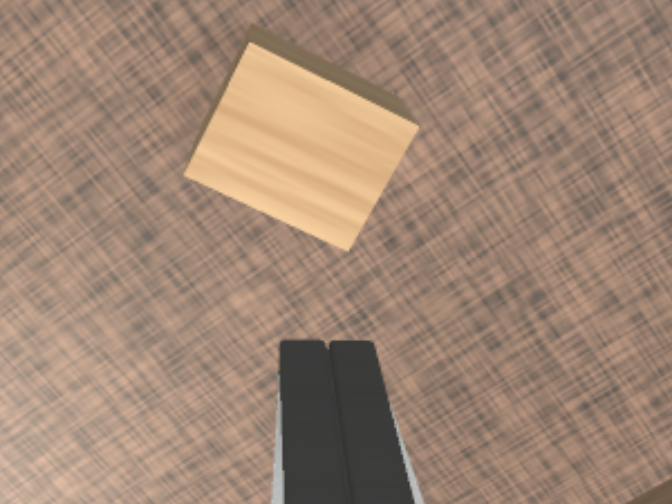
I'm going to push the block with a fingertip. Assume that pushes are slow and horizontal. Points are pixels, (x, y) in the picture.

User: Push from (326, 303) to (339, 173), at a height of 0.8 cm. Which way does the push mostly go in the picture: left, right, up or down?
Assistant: up

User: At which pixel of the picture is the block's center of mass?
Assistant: (297, 132)

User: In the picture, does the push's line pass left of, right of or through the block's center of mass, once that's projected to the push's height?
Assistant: Right of it

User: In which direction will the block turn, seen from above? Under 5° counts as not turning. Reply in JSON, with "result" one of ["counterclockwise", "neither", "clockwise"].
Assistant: {"result": "counterclockwise"}
